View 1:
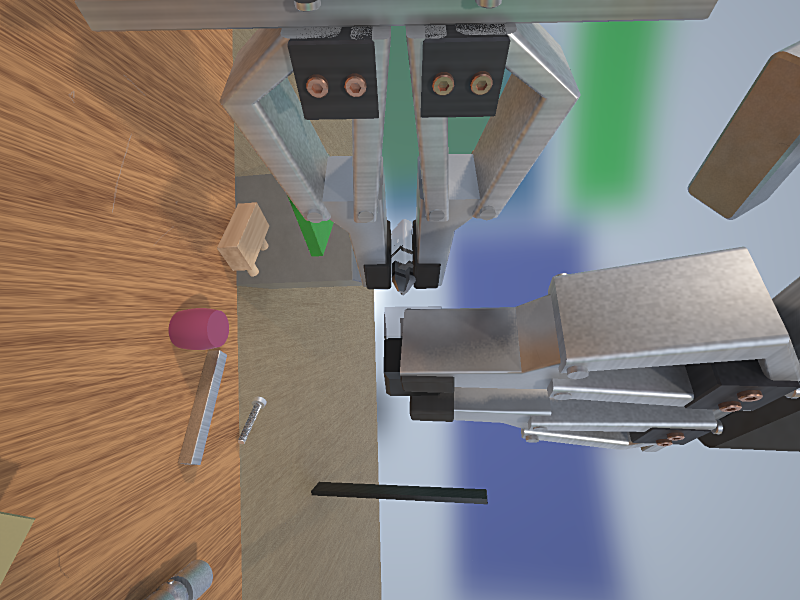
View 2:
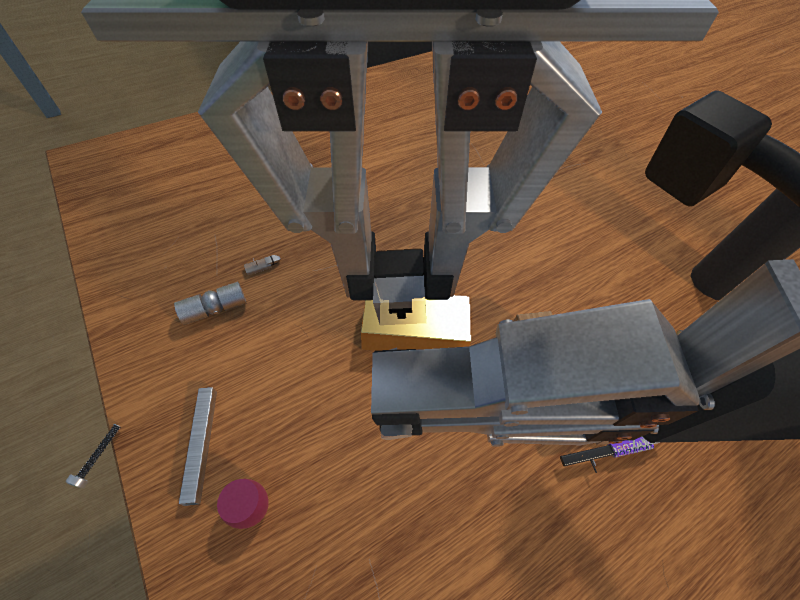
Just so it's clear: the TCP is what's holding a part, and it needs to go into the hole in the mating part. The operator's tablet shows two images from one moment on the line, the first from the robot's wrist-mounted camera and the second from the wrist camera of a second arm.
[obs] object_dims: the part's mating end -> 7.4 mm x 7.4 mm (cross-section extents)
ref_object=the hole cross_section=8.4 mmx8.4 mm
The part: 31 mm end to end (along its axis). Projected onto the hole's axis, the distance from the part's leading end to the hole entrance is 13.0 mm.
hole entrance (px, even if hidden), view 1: (412, 320)
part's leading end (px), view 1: (402, 292)
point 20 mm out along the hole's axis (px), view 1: (411, 272)
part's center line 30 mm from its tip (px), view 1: (401, 229)
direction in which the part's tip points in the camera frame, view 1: [0.01, 0.85, -0.53]
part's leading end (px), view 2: (395, 349)
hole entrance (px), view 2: (401, 313)
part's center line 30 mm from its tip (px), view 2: (396, 434)
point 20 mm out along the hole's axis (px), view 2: (401, 364)
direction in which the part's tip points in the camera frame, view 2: [-0.01, -0.87, 0.49]
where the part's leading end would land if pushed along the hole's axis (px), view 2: (395, 318)
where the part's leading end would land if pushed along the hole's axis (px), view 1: (402, 323)
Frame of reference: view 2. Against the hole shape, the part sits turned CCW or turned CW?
CCW
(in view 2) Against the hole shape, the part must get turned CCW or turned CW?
CW
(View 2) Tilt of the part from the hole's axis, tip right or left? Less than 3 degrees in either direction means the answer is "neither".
neither
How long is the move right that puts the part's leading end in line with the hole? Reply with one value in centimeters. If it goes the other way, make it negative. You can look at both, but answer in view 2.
0.20
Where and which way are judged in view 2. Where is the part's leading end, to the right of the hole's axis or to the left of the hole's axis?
left
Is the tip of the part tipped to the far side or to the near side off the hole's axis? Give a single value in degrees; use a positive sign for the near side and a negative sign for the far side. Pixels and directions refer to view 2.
0
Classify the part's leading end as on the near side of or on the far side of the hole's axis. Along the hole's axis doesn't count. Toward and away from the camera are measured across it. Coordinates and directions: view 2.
far side
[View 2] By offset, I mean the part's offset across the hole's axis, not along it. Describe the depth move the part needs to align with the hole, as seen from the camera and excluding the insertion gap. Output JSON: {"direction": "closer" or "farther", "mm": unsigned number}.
{"direction": "closer", "mm": 3.6}
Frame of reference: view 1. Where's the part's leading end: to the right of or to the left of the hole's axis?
left
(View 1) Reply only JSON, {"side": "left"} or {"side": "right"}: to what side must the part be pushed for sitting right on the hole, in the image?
{"side": "right"}
